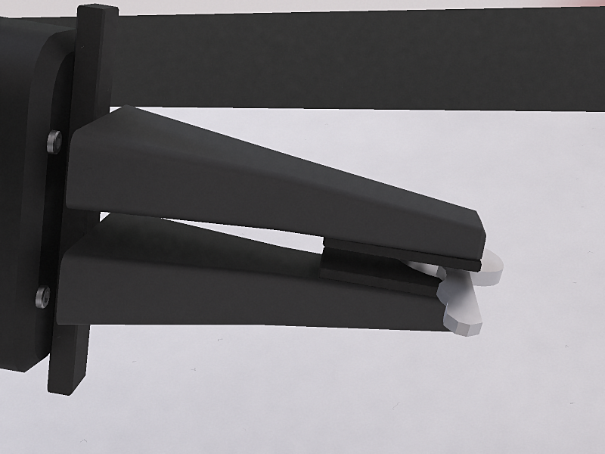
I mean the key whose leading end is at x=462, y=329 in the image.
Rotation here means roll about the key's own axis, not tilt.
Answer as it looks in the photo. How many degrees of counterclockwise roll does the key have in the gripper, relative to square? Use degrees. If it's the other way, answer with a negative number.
-5
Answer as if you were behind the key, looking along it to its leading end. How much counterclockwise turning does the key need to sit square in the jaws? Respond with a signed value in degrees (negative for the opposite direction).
-5
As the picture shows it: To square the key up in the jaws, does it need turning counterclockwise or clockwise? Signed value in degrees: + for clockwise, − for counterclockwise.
-5
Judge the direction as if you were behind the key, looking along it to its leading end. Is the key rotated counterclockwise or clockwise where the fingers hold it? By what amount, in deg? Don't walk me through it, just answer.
Counterclockwise, 5 degrees
